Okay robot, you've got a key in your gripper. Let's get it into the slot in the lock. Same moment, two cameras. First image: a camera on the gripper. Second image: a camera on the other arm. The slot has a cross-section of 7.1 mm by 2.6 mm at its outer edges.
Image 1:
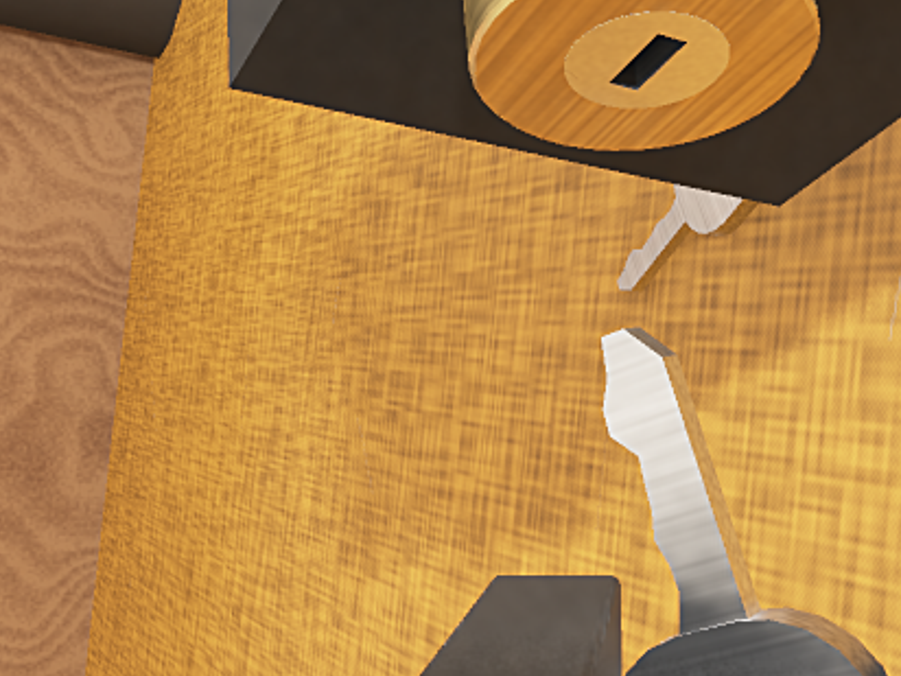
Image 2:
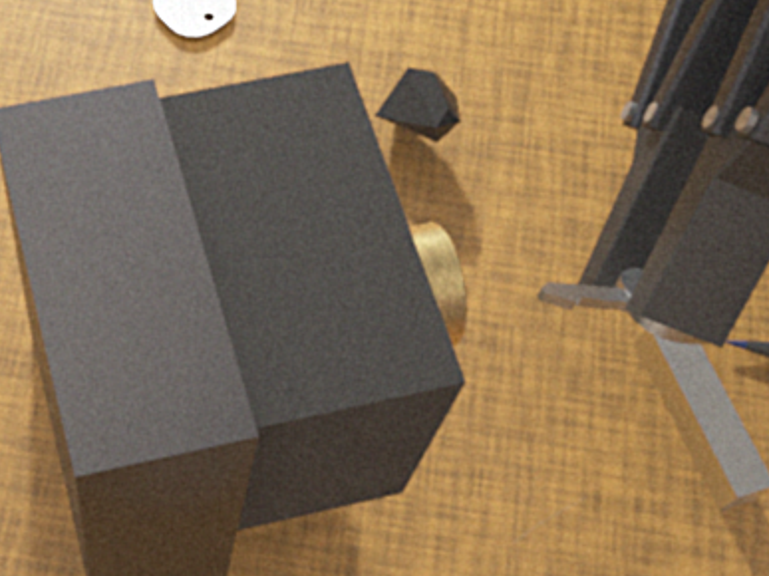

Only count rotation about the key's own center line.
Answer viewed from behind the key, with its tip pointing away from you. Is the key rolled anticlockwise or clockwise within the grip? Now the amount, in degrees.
anticlockwise, 25 degrees
